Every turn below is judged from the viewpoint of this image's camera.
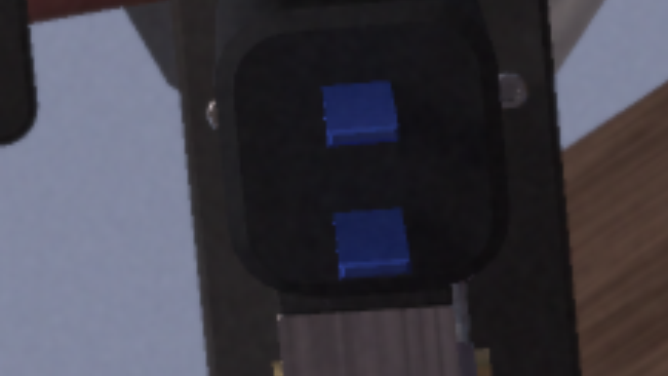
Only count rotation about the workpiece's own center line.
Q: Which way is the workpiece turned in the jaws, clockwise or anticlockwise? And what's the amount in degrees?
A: clockwise, 0.2°
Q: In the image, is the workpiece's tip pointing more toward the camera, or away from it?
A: toward
